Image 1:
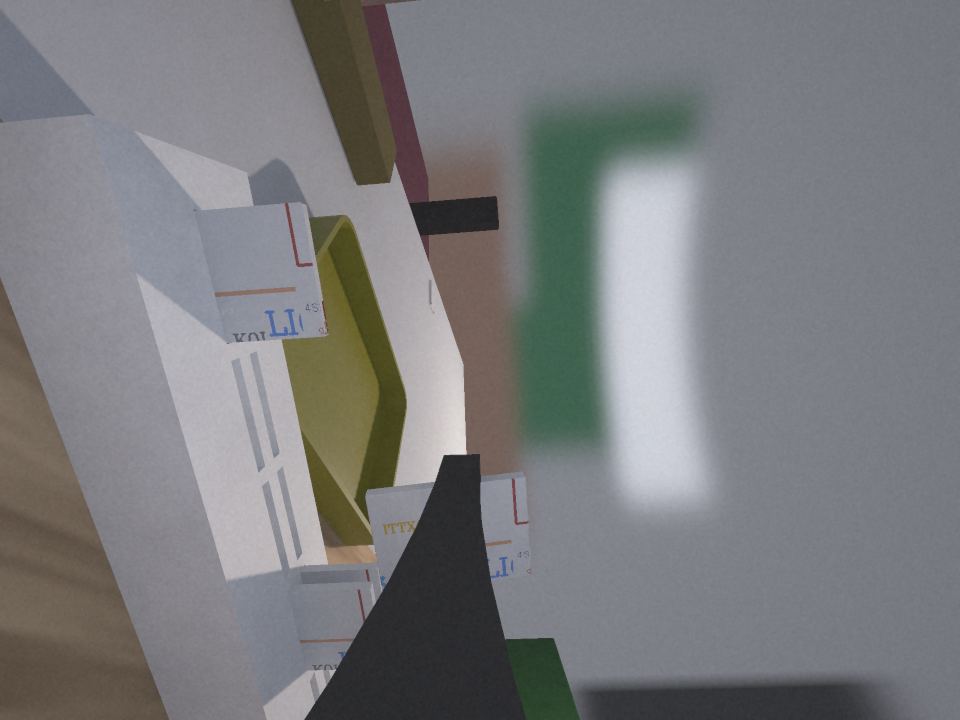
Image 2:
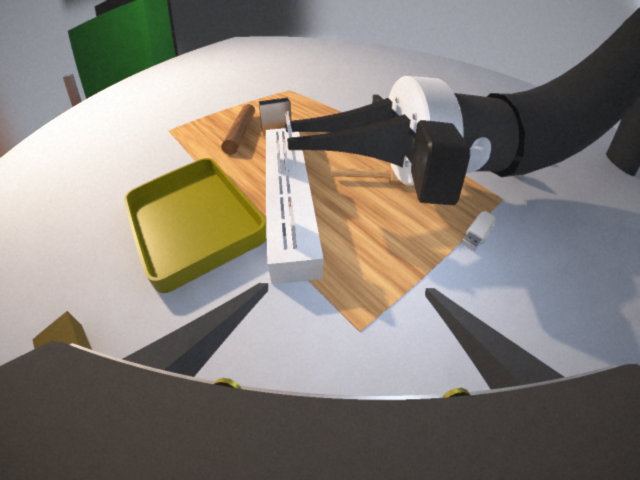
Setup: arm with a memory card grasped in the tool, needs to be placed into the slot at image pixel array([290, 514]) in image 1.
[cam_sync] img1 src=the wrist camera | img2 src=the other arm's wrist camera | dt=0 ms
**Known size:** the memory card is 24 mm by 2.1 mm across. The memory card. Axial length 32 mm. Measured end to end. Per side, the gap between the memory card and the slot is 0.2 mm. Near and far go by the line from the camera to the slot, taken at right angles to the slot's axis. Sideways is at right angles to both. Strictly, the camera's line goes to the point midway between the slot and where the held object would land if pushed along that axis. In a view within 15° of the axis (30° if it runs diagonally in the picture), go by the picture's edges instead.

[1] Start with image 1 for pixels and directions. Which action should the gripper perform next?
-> Swing the memory card's tail end 4.1° toward the bottom of the picture and 4.3° toward the viewer, pivoting on its leading end. Shift the memory card 7 mm toward the top of the picture and 10 mm away from the viewer. Then push it straight in.
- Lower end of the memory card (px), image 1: (375, 543)
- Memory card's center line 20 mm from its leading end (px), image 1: (471, 531)
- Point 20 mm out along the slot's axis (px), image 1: (372, 510)
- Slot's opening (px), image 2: (280, 184)
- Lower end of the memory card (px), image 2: (294, 157)
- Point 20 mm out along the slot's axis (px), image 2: (278, 163)
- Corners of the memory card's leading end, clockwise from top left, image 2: (291, 149), (294, 148), (297, 165), (294, 166)
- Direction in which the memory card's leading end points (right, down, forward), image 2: [0.10, 0.67, 0.74]
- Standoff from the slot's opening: 24 mm
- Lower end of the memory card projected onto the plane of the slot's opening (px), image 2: (295, 183)
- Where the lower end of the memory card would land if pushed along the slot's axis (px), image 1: (260, 548)
